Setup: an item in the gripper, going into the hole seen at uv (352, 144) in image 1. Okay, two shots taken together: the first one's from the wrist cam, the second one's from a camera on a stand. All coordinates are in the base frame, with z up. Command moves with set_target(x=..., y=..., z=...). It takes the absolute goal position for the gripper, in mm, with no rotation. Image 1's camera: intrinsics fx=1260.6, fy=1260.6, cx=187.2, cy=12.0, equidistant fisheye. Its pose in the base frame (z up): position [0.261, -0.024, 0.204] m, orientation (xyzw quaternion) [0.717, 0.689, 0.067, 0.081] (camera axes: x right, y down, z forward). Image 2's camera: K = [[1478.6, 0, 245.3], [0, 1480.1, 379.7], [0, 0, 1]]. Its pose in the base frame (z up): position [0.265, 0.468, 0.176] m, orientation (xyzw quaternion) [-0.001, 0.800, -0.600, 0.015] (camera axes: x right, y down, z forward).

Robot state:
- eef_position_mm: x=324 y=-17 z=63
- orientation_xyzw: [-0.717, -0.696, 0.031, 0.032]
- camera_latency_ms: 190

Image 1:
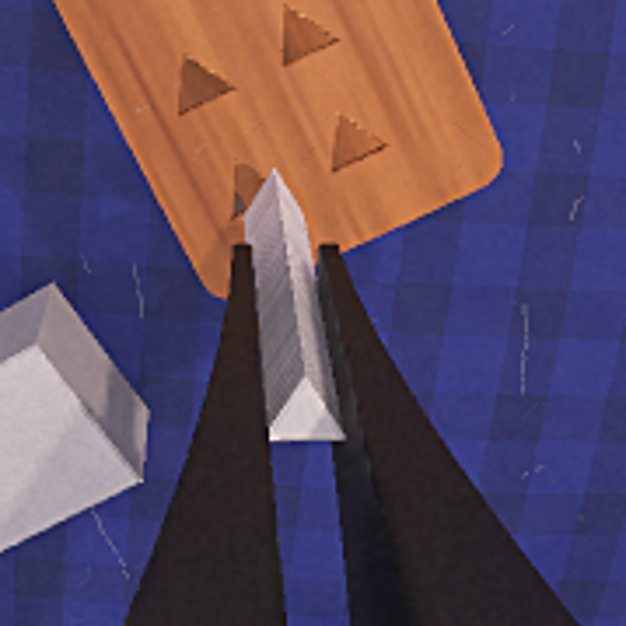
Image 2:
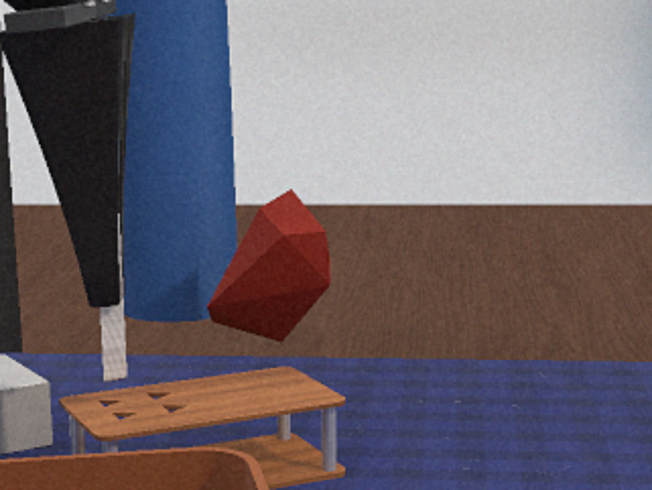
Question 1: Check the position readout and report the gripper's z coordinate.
63
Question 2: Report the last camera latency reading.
190 ms
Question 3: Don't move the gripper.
set_target(x=324, y=-17, z=63)
